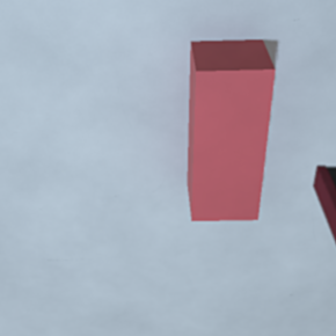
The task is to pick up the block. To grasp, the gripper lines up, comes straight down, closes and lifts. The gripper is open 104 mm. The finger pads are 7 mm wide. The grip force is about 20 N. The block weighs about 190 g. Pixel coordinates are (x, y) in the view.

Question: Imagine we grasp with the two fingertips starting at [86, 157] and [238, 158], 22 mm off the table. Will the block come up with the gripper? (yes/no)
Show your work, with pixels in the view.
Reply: Way in: a finger hits the block at [245, 169].
Answer: no
